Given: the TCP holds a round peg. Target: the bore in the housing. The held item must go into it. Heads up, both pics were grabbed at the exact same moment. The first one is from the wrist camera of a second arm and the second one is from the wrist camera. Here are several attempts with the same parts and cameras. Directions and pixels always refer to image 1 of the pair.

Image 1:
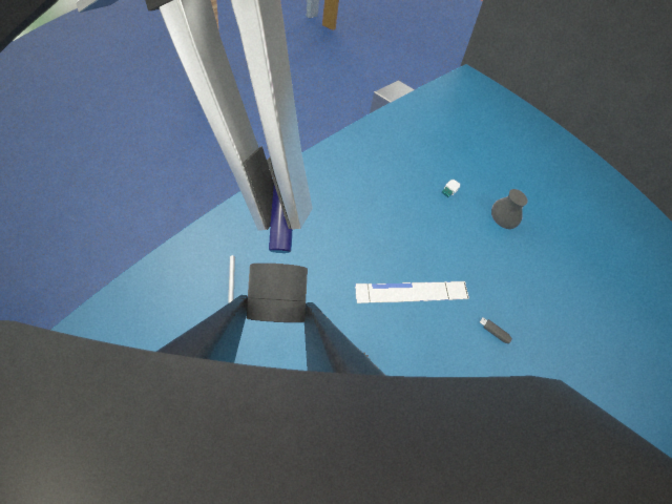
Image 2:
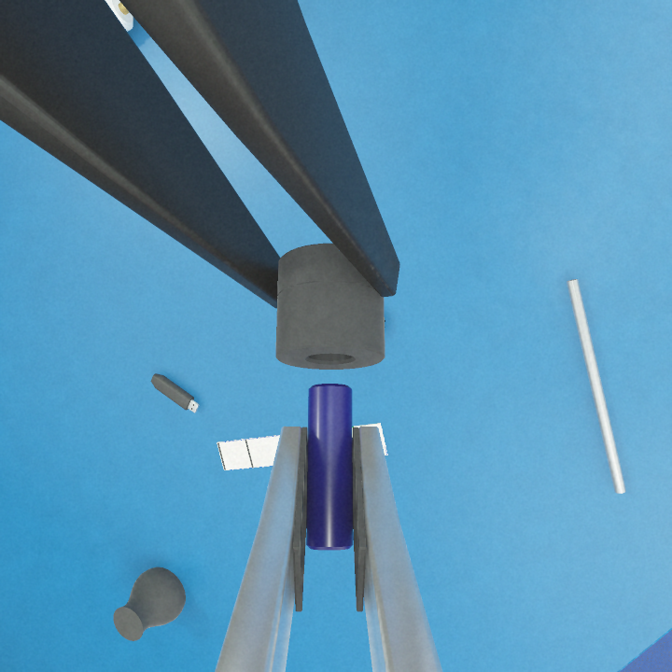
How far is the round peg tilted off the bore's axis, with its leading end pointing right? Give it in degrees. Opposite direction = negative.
0.1
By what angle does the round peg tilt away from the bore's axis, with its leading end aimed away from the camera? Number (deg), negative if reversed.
0.0
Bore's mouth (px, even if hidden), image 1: (278, 266)
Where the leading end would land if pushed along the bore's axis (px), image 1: (278, 266)

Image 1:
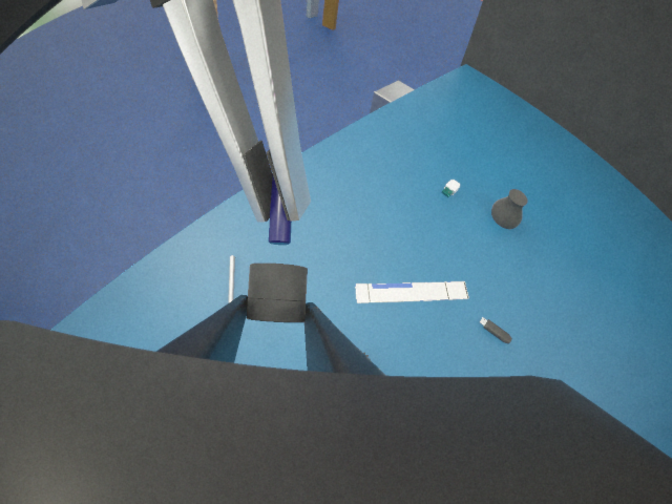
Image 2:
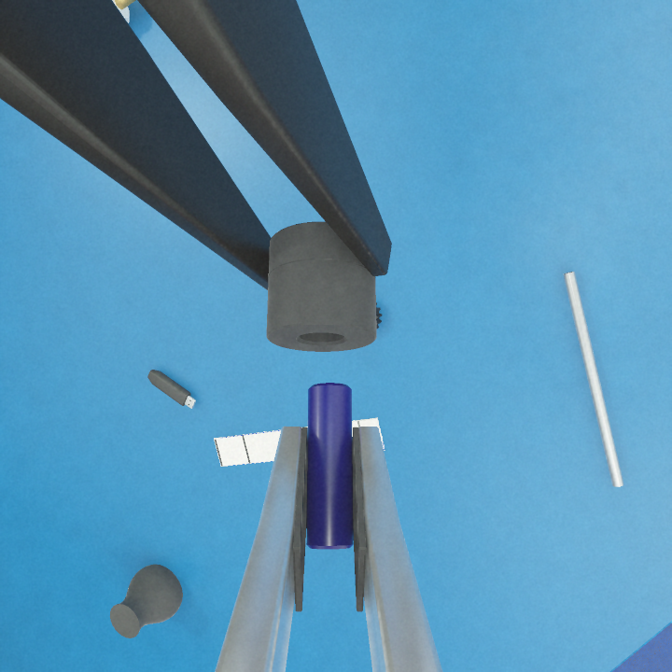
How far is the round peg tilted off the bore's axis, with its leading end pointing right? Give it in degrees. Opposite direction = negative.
1.1
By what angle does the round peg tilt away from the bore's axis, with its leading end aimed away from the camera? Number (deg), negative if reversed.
1.6
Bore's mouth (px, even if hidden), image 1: (278, 266)
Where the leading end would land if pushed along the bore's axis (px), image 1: (277, 267)

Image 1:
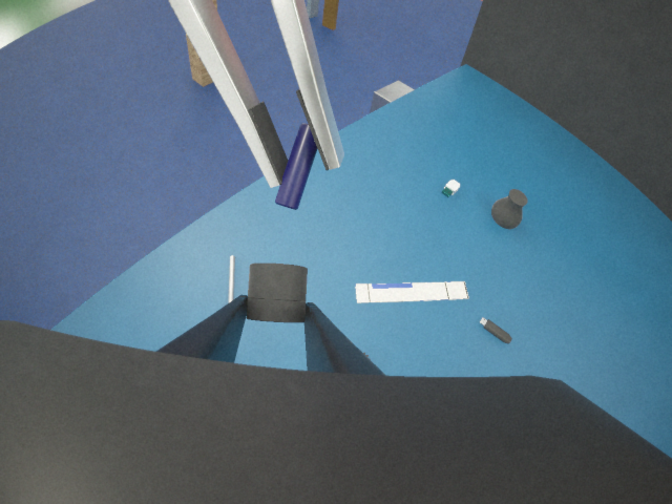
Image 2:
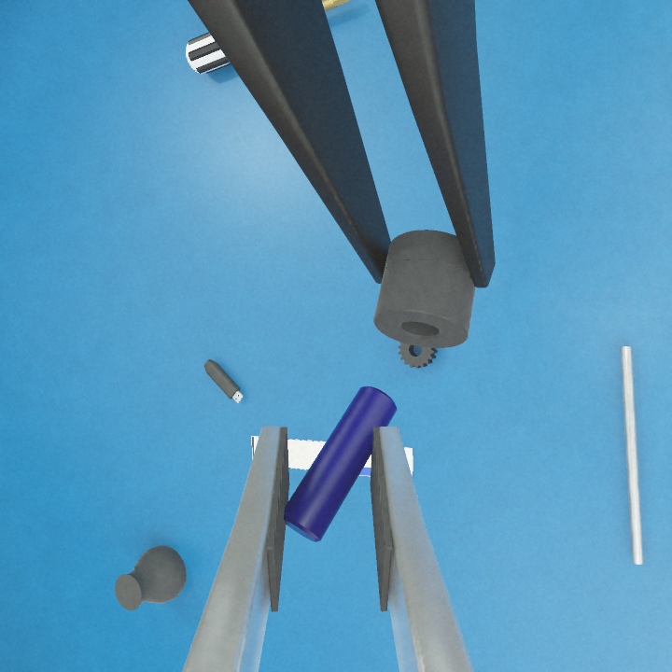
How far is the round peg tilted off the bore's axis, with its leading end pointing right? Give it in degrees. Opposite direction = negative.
-13.1
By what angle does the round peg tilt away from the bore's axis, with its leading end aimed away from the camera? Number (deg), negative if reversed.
15.5
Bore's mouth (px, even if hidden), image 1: (278, 266)
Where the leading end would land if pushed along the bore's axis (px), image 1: (281, 263)
